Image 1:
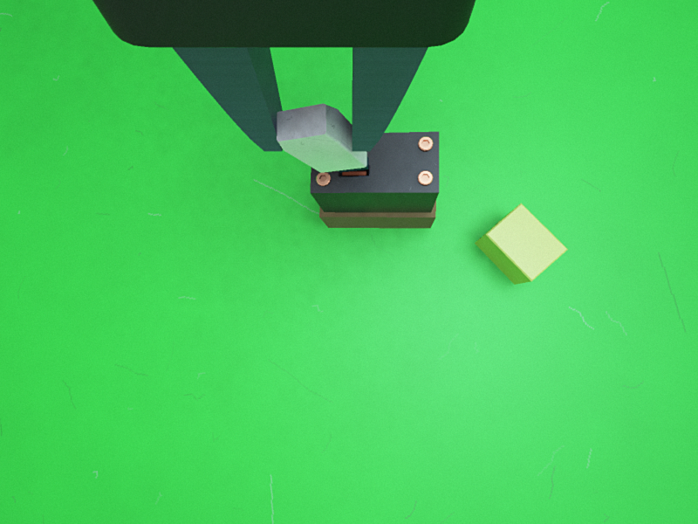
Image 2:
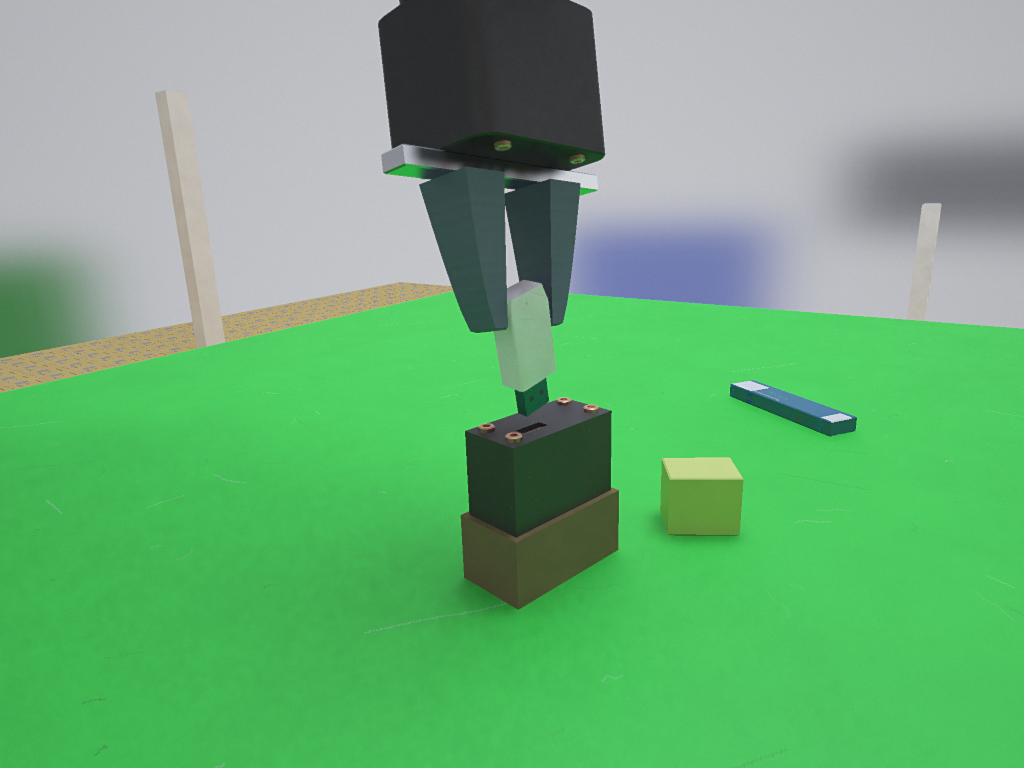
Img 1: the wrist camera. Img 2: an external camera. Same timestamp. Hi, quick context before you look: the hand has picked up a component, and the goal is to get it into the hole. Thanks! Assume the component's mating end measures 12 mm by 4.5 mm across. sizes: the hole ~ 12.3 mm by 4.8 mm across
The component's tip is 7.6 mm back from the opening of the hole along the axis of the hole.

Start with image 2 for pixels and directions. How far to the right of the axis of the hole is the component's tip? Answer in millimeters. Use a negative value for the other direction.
0.9
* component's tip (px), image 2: [533, 407]
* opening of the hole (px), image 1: [354, 170]
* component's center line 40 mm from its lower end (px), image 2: [519, 303]
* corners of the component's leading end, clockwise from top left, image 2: [517, 413], [540, 398], [549, 401], [527, 417]
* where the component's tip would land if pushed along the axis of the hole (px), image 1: [355, 172]
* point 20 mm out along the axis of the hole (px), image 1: [348, 150]
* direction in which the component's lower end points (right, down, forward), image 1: [0.34, 0.03, 0.94]
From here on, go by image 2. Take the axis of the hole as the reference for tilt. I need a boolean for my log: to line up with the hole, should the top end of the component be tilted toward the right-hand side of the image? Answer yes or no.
yes
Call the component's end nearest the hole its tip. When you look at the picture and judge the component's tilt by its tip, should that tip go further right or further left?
The tip should go further left.
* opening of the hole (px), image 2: [531, 428]
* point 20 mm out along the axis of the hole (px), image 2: [530, 373]
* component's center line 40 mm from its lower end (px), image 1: [308, 128]
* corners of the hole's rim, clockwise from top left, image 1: [339, 165], [369, 164], [369, 176], [338, 176]
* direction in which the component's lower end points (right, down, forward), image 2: [0.13, 0.86, 0.49]
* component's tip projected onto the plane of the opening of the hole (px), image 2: [534, 427]
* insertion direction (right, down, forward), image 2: [0.03, 0.96, 0.28]
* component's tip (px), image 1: [353, 165]
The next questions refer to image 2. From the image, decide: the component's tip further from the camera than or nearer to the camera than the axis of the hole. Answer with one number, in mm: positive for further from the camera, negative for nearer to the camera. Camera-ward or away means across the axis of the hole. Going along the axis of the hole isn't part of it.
0.0
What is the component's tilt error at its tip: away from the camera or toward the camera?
The tip is off by 13° away from the camera.
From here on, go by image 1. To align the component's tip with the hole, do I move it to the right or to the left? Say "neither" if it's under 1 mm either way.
neither
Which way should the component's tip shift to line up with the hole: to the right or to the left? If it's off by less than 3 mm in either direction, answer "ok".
ok
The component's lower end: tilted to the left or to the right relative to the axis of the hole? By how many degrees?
right, 14 deg
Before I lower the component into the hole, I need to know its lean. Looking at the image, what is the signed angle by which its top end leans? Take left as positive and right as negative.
14°
